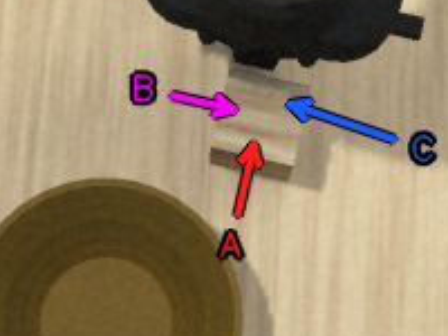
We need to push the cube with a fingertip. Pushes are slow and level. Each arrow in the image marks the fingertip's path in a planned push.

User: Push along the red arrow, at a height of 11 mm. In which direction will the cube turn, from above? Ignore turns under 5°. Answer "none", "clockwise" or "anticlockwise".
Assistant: none
